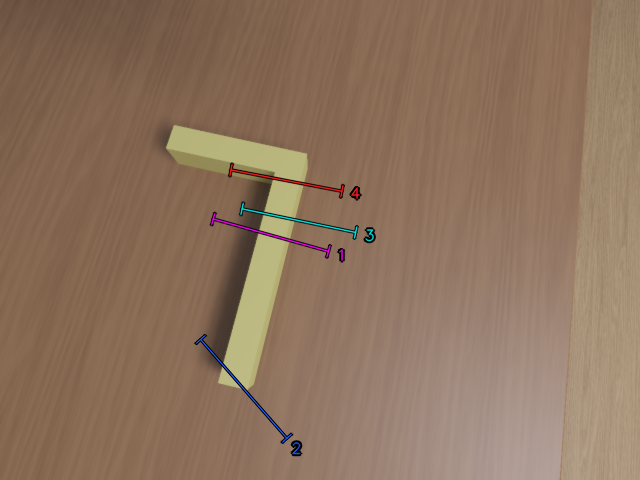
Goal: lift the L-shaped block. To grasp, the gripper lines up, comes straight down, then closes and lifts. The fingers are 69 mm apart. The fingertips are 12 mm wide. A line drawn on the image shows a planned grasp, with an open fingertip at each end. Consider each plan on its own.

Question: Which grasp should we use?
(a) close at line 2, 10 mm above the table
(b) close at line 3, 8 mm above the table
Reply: (b)
